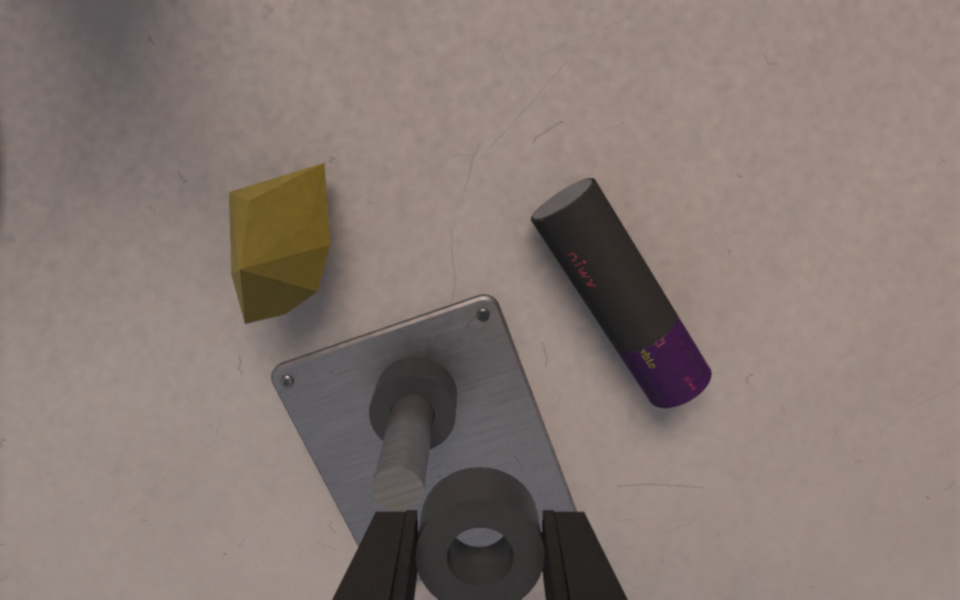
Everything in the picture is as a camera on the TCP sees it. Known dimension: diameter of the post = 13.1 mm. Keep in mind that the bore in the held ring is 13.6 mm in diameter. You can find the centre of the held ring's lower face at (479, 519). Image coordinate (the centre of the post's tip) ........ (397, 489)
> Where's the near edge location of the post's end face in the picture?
(399, 467)
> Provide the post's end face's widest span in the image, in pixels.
53
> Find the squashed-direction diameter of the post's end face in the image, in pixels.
44
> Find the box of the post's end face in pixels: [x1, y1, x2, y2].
[371, 467, 423, 511]
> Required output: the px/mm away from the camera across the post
3.4
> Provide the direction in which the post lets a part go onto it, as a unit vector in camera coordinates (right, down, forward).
[0.00, -0.34, 0.94]
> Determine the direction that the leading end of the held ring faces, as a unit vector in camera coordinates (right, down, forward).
[-0.02, -0.23, 0.97]
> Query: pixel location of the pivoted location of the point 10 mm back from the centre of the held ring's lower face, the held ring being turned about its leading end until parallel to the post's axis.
(479, 551)
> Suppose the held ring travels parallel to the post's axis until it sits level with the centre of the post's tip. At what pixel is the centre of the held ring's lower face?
(479, 479)
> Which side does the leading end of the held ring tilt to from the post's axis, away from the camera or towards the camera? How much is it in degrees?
6° away
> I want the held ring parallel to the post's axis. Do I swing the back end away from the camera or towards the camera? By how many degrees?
6° away
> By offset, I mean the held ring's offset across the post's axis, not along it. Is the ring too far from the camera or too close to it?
Too close to the camera, by 5 mm.
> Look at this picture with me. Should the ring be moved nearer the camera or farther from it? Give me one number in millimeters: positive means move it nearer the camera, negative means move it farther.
-5 mm
